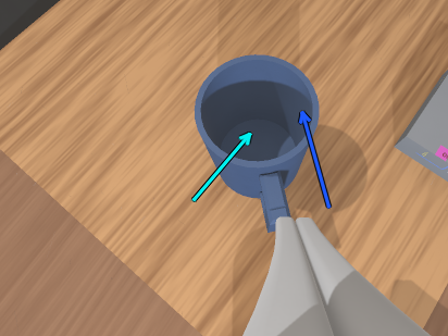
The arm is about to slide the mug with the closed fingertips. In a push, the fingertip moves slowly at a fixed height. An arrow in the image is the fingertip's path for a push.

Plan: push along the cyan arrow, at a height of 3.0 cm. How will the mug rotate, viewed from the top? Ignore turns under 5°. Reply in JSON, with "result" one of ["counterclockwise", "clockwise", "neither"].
{"result": "clockwise"}
